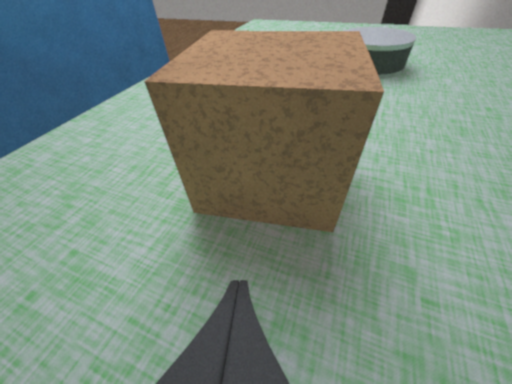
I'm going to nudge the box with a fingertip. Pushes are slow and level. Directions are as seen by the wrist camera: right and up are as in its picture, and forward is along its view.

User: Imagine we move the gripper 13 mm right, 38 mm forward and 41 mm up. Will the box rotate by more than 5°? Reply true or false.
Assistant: false
